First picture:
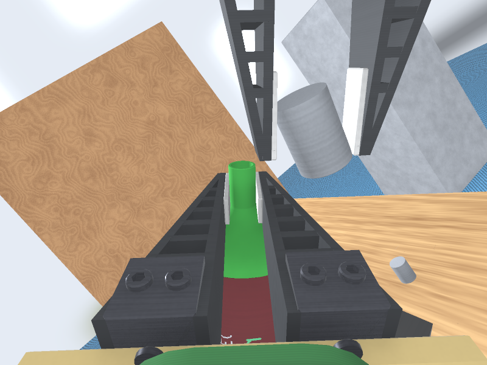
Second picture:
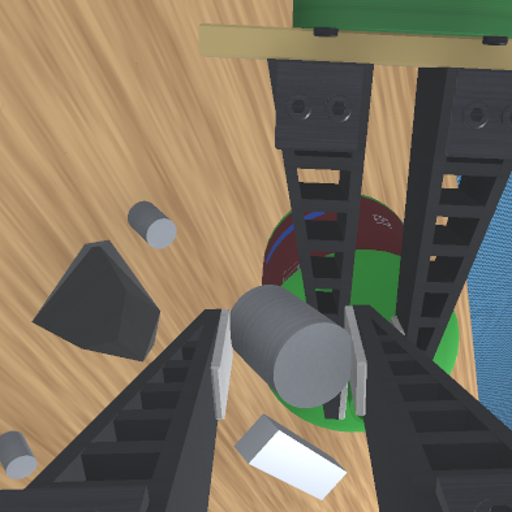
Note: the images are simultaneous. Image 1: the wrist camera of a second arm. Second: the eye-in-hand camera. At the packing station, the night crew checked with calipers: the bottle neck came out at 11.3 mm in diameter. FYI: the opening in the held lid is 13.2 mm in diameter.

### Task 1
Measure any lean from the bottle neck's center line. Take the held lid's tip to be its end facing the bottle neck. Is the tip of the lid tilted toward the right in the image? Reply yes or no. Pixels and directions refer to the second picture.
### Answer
no

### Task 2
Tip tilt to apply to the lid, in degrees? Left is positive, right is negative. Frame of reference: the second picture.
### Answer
-25.4°

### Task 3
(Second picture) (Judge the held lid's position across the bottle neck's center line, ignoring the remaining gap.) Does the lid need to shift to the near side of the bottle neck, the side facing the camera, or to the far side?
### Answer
far

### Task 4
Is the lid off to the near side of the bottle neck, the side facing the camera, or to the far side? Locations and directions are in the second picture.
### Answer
near

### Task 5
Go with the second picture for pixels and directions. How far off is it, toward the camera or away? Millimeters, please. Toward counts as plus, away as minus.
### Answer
+29.9 mm

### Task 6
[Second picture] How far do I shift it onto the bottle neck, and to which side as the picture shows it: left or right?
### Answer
22.7 mm to the right

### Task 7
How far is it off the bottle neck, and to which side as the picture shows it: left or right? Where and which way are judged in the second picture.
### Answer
22.7 mm to the left
